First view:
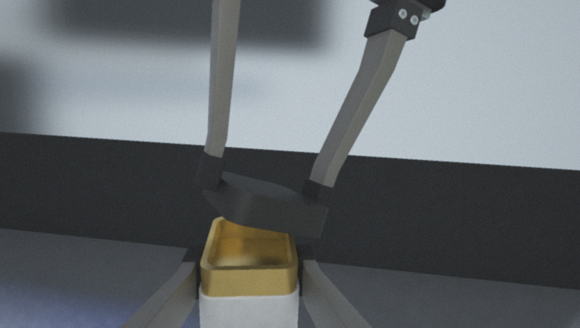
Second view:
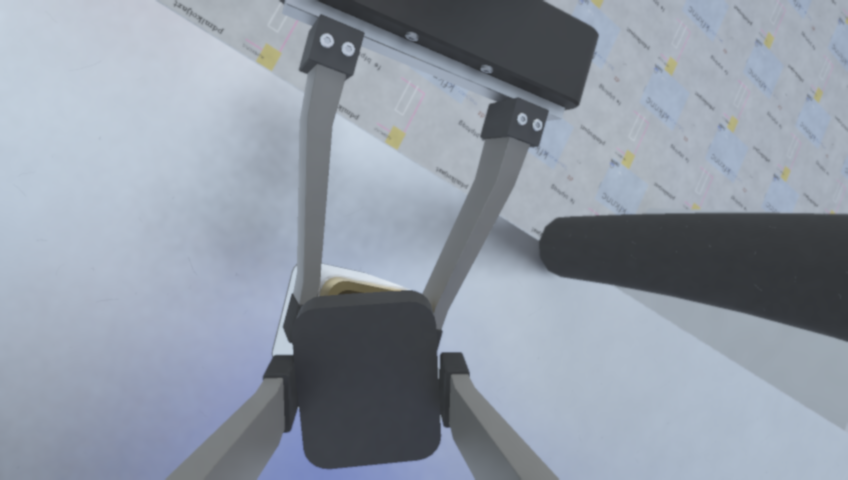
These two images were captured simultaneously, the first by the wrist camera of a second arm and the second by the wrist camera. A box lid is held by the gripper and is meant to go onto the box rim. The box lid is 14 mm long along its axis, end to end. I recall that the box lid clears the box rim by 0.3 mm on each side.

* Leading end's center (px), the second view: (369, 369)
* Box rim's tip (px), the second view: (368, 356)
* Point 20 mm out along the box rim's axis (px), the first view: (251, 202)
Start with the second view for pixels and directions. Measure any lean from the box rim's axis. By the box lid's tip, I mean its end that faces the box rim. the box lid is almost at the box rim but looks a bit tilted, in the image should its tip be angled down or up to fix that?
its tip should be angled down.
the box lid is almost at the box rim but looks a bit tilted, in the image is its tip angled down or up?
its tip is angled up.
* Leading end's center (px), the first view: (257, 213)
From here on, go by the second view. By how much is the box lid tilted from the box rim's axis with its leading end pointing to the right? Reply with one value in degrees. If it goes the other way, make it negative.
18
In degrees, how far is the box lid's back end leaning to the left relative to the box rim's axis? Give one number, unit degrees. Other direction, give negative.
18
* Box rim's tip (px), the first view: (251, 238)
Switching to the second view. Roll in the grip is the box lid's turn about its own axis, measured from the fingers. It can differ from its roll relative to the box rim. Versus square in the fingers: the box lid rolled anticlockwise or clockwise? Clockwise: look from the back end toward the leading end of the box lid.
Anticlockwise
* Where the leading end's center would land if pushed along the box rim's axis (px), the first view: (257, 236)
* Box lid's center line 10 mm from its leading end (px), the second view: (369, 382)
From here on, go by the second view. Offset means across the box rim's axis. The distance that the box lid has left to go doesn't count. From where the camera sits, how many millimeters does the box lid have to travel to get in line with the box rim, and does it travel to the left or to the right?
3.5 mm, to the right
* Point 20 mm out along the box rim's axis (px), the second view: (384, 369)
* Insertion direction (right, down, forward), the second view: [-0.41, -0.04, 0.91]
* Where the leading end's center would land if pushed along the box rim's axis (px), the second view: (360, 360)
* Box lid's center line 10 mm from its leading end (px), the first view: (262, 195)
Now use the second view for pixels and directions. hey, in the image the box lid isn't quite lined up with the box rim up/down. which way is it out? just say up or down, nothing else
down
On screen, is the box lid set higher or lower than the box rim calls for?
lower
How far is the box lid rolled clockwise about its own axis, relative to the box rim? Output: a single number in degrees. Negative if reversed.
-19
